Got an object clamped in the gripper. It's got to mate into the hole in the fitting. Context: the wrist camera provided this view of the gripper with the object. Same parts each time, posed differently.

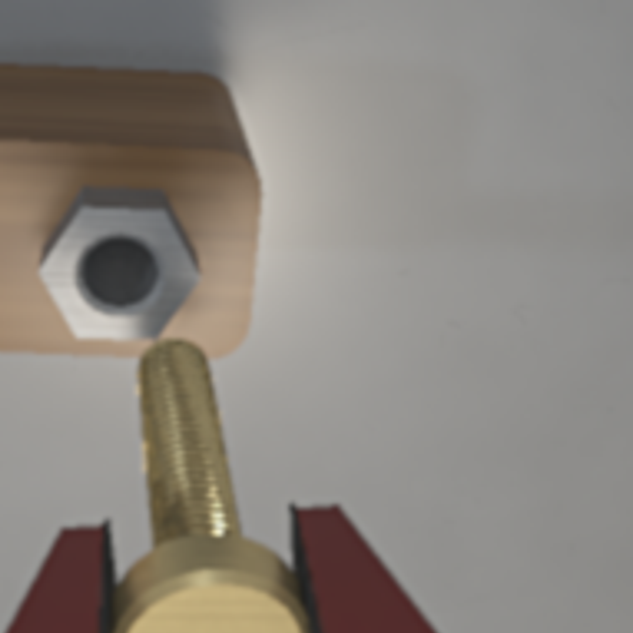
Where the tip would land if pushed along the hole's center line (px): [171, 348]
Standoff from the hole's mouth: 7 mm

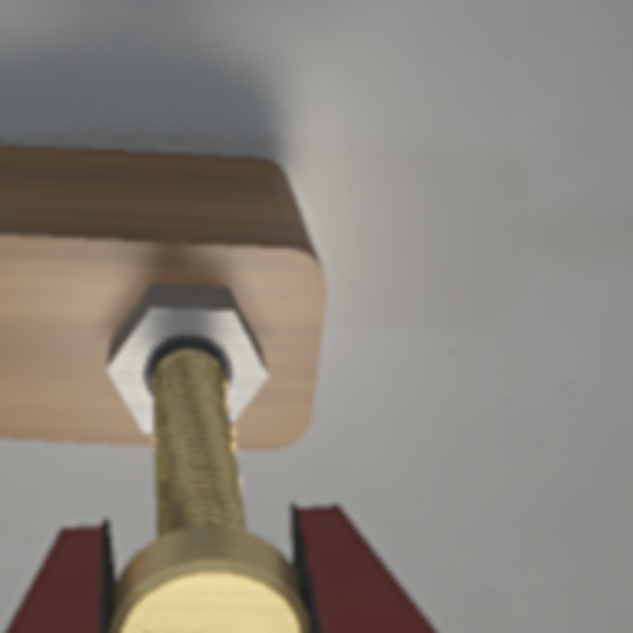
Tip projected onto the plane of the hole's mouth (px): [187, 373]
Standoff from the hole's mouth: 3 mm

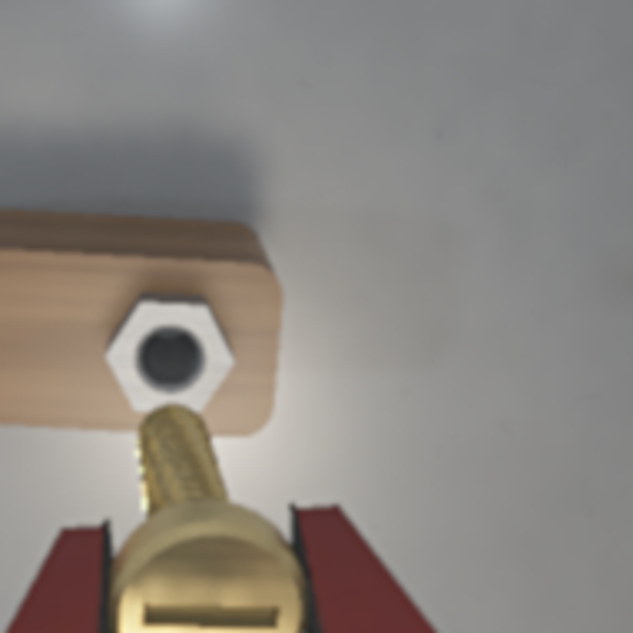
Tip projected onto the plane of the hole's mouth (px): [169, 351]
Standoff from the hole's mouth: 52 mm

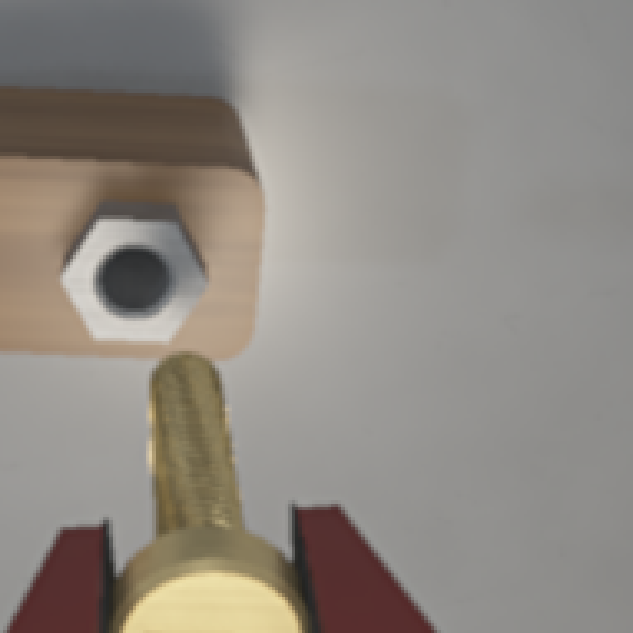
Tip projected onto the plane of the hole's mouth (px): [180, 322]
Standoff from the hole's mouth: 24 mm

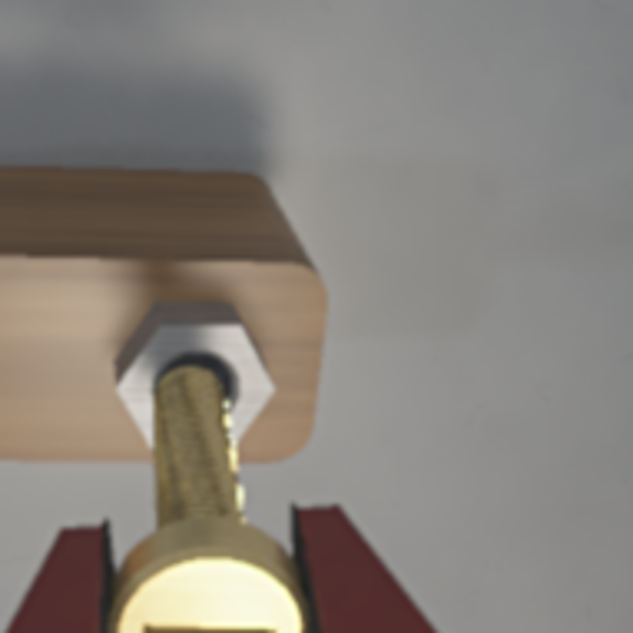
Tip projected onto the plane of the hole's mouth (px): [186, 390]
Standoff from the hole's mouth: 3 mm

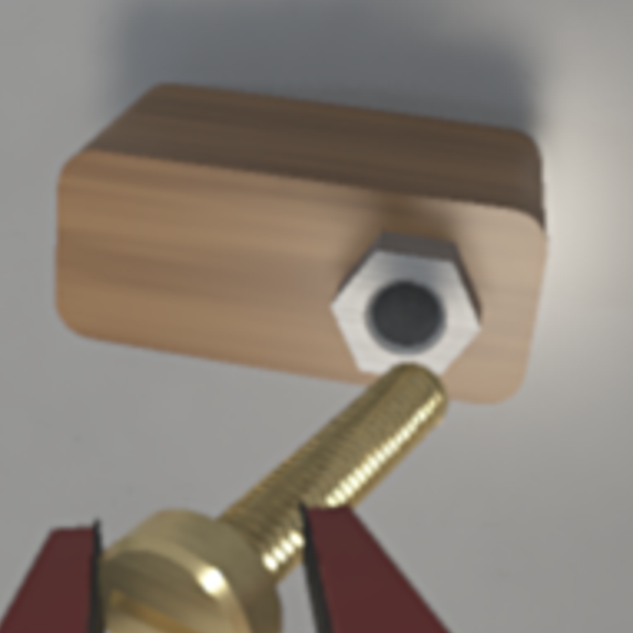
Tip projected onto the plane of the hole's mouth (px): [427, 331]
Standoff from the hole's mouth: 24 mm
